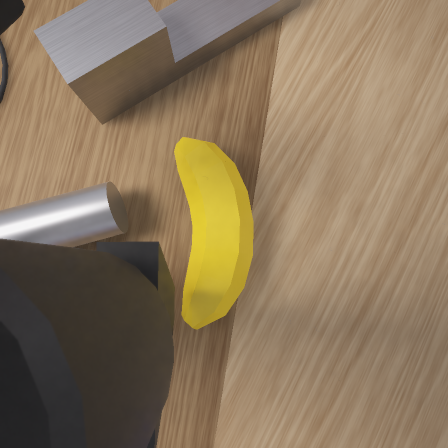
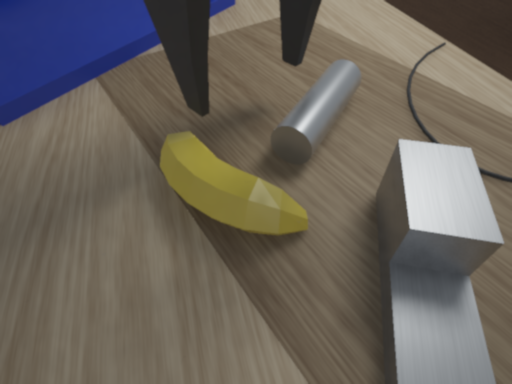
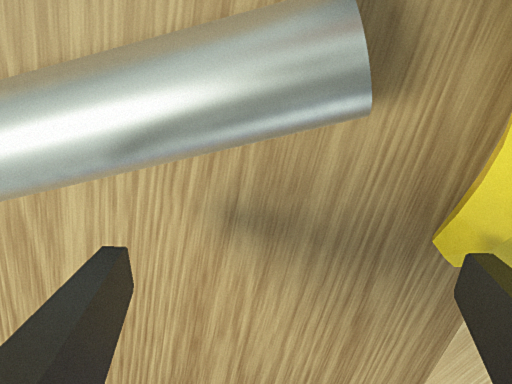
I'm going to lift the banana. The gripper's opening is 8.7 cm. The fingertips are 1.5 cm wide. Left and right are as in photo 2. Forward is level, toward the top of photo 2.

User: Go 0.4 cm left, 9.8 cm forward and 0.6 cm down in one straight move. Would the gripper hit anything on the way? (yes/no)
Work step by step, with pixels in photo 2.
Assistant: Path of the gripper's tip: [249, 85] to [247, 35]
Height above the table: 3.4 cm to 2.7 cm
Nothing is in the way.
Answer: no
